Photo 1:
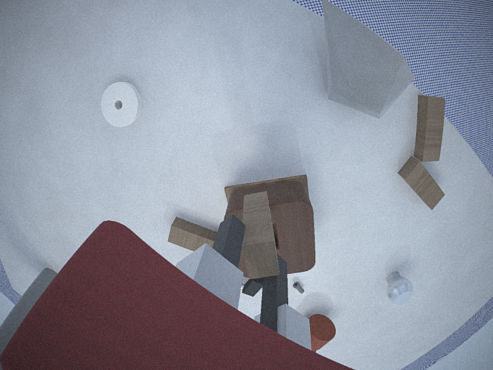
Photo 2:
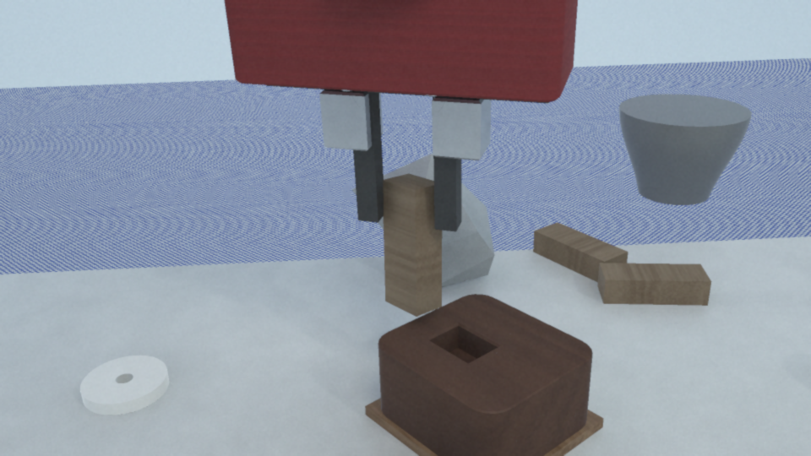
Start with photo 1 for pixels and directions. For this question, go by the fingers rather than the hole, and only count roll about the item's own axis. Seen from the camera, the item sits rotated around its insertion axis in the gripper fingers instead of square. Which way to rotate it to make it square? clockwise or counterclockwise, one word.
counterclockwise
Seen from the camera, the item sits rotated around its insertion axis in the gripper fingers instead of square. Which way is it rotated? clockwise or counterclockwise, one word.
clockwise
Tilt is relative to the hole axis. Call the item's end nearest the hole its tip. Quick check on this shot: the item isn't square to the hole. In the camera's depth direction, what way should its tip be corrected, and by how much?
Toward the camera, 4°
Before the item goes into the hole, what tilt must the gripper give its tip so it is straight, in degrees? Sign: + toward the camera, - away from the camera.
+4°
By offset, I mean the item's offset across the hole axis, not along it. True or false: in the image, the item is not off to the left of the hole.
False
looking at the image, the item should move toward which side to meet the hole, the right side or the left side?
the right side
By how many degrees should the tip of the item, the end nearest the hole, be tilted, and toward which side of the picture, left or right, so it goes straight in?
3° to the right
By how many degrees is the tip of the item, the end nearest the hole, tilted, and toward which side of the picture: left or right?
3° to the left
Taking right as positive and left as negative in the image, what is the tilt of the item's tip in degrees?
-3°
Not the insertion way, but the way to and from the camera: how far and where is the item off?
31.6 mm too close to the camera
